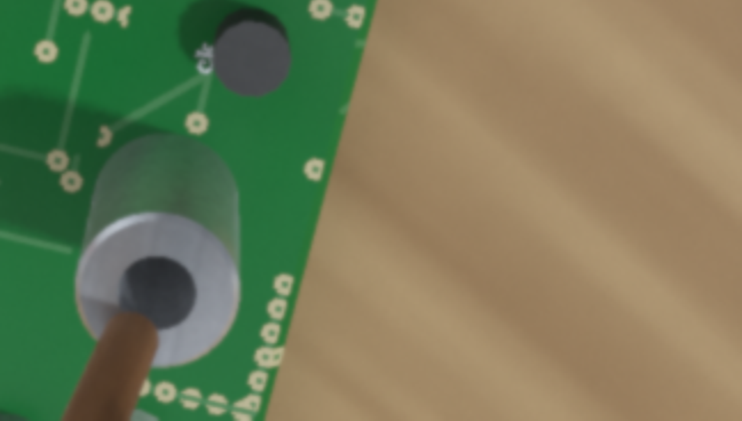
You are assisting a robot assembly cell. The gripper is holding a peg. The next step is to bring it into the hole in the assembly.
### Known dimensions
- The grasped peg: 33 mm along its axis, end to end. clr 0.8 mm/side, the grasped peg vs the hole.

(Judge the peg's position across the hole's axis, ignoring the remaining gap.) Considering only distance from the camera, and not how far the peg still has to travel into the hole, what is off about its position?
It is too far from the camera

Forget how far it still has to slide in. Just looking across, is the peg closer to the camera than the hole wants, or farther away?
farther away

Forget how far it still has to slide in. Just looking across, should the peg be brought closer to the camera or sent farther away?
closer

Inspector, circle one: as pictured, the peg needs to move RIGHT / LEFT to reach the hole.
Right

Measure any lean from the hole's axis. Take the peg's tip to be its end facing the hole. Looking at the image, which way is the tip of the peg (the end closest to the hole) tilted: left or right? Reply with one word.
right

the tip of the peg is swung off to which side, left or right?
right
